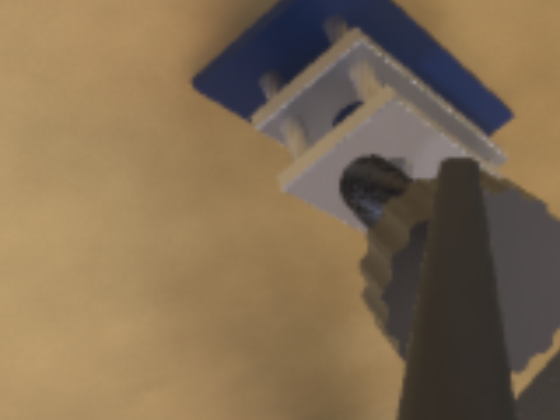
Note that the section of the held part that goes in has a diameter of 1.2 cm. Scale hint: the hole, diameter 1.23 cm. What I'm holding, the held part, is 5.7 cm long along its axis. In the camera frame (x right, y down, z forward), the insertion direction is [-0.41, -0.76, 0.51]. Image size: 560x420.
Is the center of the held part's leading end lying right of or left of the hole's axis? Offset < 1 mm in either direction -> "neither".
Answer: left
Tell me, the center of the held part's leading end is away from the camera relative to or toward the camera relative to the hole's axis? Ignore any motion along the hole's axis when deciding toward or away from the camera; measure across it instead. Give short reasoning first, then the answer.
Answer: Tip at (368, 184), hole at (387, 177)
Gap along the axis ≈ 13.2 mm
Pushed straight in, it lands at (344, 135)
Its miss has a component of 57.2 px toward the camera
Scale that way ≈ 2.99 px/mm
Offset = 57.2 / 2.99 = 19.1 mm
Answer: toward
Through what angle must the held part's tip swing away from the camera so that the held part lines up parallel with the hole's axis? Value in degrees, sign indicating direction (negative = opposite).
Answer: -34
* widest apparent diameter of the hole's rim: 57 px
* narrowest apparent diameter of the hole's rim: 33 px
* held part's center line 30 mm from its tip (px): (419, 231)
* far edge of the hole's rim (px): (394, 192)
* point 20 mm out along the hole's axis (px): (423, 249)
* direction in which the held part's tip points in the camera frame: [-0.35, -0.30, 0.89]
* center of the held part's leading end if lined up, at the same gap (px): (410, 224)
